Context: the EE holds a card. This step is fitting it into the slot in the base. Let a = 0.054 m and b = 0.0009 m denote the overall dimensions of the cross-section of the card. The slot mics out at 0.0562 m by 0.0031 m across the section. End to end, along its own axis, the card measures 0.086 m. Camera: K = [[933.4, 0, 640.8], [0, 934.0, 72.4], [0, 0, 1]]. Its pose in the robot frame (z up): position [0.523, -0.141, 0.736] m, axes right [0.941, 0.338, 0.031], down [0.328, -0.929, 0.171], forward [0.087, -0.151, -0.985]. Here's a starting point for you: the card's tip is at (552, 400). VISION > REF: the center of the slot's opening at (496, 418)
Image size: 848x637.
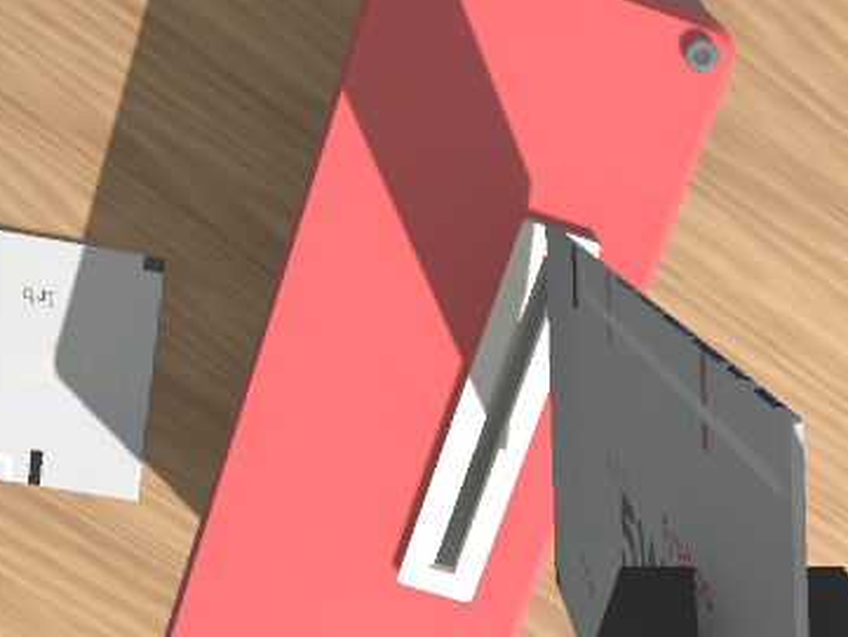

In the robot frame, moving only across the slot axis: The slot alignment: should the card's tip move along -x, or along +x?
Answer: -x

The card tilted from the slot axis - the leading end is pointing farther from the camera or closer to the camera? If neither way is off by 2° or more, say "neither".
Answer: farther

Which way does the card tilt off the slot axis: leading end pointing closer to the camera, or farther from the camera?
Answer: farther

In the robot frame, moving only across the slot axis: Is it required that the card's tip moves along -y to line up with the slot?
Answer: yes

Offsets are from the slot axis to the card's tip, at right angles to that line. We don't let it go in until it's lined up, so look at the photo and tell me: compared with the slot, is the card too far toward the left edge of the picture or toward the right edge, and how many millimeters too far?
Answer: Toward the right edge, 8.2 mm

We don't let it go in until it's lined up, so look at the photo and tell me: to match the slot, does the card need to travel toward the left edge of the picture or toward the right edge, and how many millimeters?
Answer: Toward the left edge, 8.2 mm

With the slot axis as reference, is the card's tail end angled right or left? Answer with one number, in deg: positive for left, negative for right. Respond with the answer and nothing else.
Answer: -12.3

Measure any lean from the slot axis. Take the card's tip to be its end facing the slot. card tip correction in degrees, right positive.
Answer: 12.3

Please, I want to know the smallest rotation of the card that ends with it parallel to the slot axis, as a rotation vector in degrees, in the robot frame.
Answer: [14, -10, 0]

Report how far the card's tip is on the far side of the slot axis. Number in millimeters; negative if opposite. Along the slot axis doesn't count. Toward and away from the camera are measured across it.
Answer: -8.6

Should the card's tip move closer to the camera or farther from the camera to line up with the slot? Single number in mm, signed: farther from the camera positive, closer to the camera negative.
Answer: 8.6

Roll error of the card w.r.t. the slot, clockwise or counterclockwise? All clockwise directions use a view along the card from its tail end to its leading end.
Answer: counterclockwise

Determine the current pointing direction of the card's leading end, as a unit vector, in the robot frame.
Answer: [-0.18, -0.25, -0.95]

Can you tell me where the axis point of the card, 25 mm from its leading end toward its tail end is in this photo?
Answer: (590, 466)

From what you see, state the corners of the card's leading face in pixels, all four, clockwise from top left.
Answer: (545, 231), (551, 230), (560, 569), (554, 570)

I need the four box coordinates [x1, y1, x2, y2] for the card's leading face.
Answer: [545, 230, 560, 570]

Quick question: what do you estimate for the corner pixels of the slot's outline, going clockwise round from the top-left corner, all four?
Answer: (543, 257), (562, 263), (451, 570), (433, 565)

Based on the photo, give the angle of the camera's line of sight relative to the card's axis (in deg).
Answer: 21.5

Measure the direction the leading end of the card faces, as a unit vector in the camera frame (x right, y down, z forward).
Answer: [-0.28, 0.01, 0.96]

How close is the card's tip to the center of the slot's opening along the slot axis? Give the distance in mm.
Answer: 7.2 mm

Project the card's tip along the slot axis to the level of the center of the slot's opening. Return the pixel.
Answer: (555, 377)

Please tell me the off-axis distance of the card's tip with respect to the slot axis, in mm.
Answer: 11.9
